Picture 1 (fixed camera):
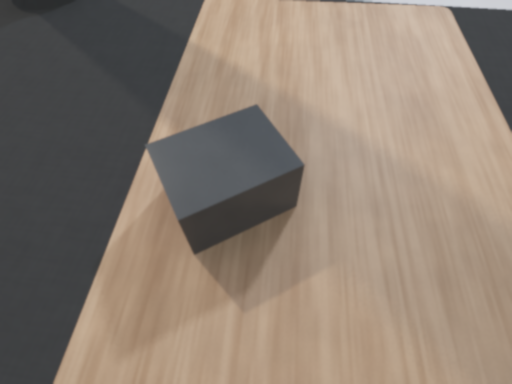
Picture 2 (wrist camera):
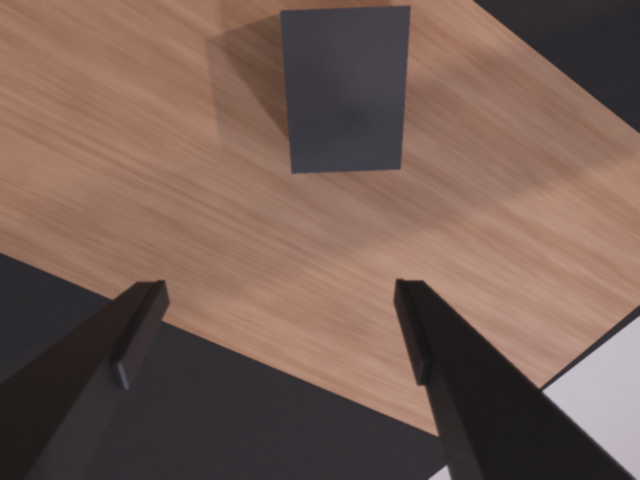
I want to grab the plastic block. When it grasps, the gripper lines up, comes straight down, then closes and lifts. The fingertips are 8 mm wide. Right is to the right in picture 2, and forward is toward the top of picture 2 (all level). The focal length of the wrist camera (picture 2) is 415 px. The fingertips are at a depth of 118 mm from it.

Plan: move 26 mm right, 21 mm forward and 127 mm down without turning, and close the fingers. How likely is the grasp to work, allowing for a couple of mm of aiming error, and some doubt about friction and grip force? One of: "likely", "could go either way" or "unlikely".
likely
